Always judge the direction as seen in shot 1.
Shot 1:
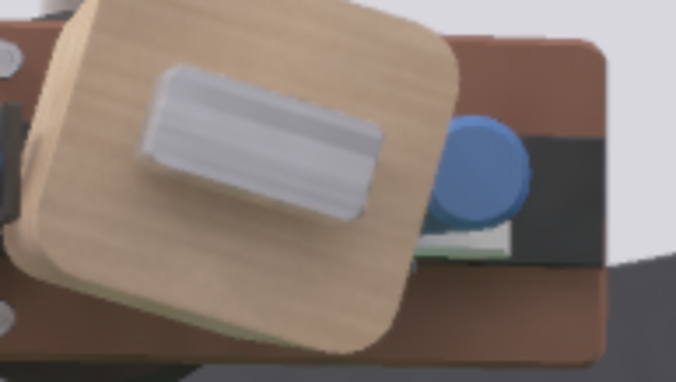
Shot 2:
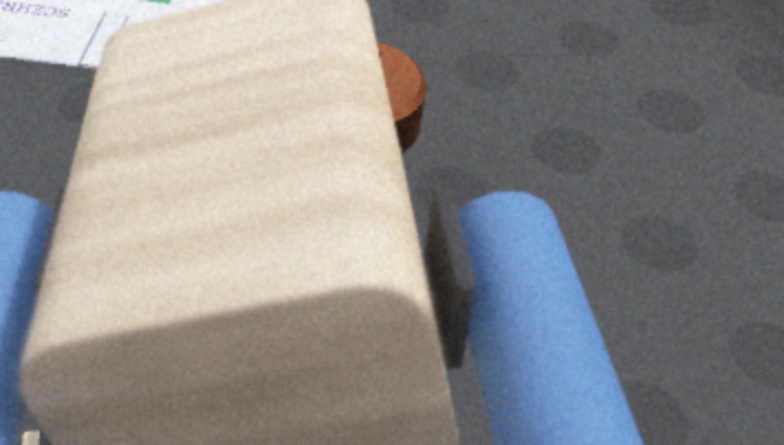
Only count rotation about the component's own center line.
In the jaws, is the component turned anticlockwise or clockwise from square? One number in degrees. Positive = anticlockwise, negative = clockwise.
-15
